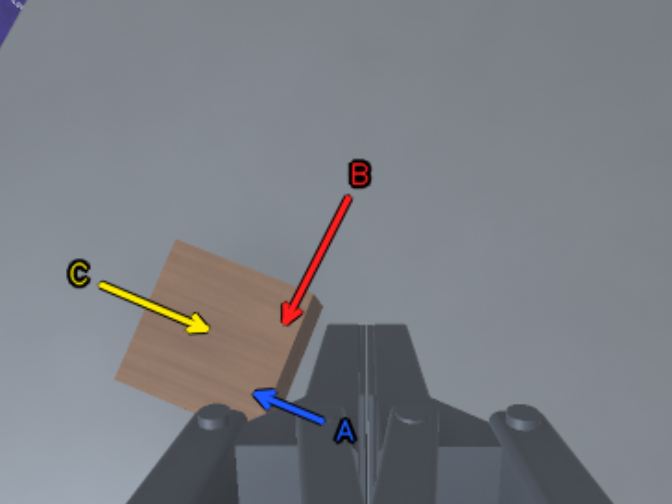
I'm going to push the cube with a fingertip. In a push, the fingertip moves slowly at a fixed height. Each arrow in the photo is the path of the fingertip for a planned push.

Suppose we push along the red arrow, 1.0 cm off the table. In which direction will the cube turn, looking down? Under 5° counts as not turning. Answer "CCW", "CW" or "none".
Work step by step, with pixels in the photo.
The push goes from [348, 198] to [285, 321].
In the photo, it goes mostly down.
The center of mass is at [229, 339]. Projected to the push's height, it's at [237, 340].
The push's line passes right of the center of mass.
Pushing down, right of the center of mass, turns it clockwise.
Answer: CW
